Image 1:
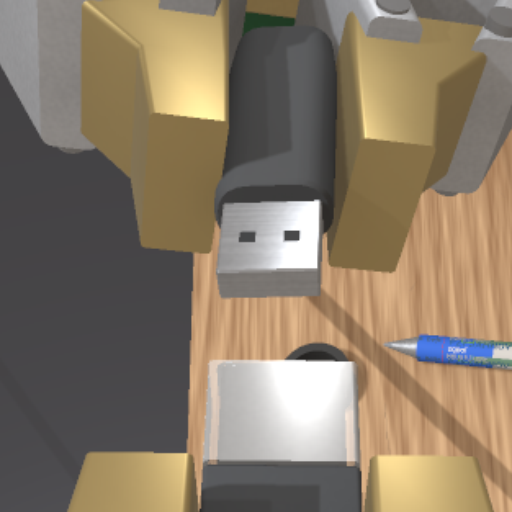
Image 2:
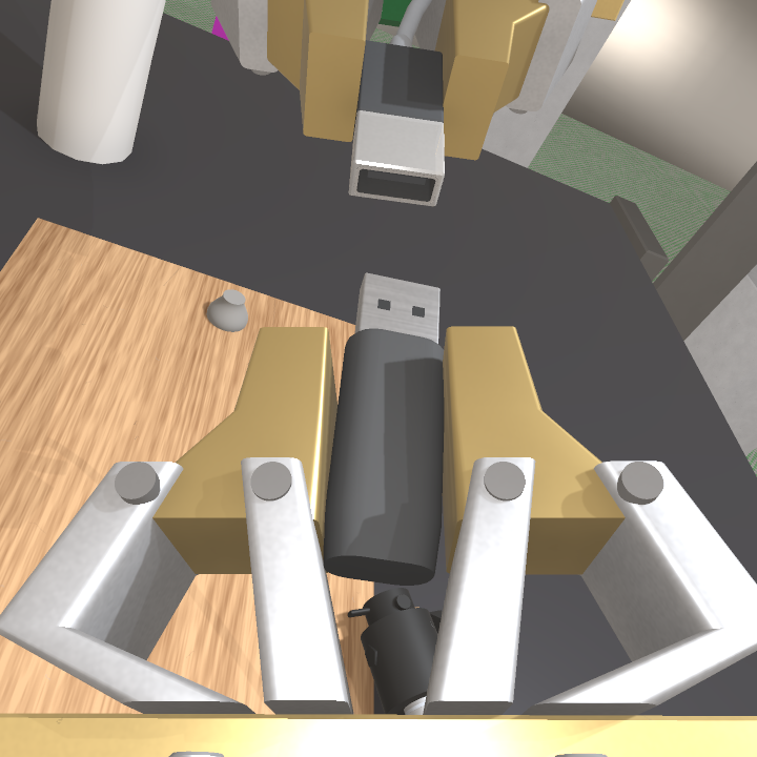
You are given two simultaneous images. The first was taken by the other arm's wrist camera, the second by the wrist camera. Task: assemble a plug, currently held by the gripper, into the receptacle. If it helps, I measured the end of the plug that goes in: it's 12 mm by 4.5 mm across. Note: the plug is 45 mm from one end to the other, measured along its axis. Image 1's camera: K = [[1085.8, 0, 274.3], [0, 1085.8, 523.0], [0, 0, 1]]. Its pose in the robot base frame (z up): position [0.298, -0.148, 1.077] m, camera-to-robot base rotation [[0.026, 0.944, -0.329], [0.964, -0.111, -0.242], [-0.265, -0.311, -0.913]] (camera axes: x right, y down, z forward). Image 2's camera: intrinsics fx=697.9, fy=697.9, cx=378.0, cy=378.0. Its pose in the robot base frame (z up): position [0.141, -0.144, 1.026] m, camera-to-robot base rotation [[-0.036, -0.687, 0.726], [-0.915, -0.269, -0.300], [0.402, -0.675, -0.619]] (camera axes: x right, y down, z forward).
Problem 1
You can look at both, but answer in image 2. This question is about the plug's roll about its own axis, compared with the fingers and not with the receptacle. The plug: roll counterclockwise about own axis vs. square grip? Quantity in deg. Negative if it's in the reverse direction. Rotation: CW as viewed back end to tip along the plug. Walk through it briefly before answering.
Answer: Across its tip, its midline runs from (362, 280) to (436, 296)
Square in the fingers, that would run from (361, 286) to (438, 290)
So it's rolled about 13° clockwise
So: -13
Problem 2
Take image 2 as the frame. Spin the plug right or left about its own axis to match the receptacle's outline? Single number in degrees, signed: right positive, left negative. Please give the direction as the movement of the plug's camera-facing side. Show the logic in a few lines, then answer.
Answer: Across its tip, its midline runs from (362, 280) to (436, 296)
Matched to the receptacle, that would run from (361, 282) to (437, 294)
So it's rolled about 5° right
So: -5
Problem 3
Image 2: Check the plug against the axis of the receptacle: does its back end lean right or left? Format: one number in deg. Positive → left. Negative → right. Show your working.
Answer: Tip at (399, 288)
30 mm back along its center line: (386, 461)
If it were straight, that would be at (394, 461)
The difference has a component of 8.1 px left
At about 7.52 px/mm, that's 8.1 / 7.52 = 1.1 mm
Its back end leans asin(1.1 / 30) = 2° that way, so its tip points right
So: 2
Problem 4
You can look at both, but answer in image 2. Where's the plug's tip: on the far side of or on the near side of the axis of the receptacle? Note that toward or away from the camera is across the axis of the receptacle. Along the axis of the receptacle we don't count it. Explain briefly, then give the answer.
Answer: Image 2: tip at (399, 288), receptacle at (395, 185)
Image 1: tip at (268, 284), receptacle at (282, 382)
Let g be the gap along the axis, d the offset away from image 2's camera, and s the offset to the right in image 2
s ≈ 1.2 mm
In image 2 it looks 15.5 mm out along the axis: 0.66 g + 0.75 d - 0.01 s = 15.5
In image 1 it looks 11.3 mm out along the axis: 0.76 g - 0.65 d + 0.09 s = 11.3
Solving: g = 18.5 mm, d = 4.4 mm
So: far side
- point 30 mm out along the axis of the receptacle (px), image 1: (284, 190)
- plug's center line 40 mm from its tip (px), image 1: (283, 77)
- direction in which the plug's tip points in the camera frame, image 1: [-0.05, 0.83, -0.55]
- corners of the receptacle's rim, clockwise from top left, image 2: (359, 168), (436, 178), (430, 202), (356, 192)
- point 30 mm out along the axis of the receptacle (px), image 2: (390, 330)
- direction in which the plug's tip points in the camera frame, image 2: [0.07, -0.84, 0.54]
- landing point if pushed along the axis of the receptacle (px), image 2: (402, 205)
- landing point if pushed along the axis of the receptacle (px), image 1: (265, 407)
